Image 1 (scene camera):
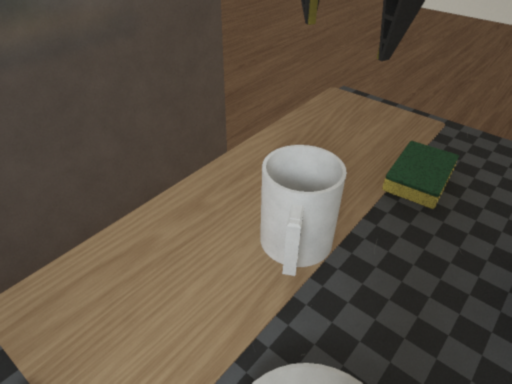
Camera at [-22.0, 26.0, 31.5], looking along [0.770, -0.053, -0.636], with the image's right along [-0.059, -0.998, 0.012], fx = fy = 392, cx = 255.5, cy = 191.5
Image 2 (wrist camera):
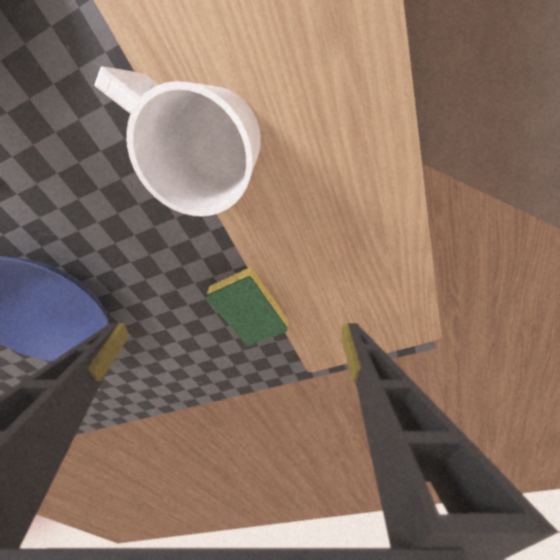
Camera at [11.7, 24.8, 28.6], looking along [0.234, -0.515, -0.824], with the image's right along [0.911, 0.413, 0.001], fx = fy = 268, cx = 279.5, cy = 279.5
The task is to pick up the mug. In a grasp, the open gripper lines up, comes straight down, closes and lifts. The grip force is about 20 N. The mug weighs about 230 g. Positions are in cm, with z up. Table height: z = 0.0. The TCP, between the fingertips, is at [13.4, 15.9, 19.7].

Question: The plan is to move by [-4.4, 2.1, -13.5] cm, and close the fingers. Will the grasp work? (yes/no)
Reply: yes

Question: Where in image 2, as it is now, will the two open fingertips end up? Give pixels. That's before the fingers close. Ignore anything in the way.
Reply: [152, 174] and [276, 174]

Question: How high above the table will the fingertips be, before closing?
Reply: 6.2 cm
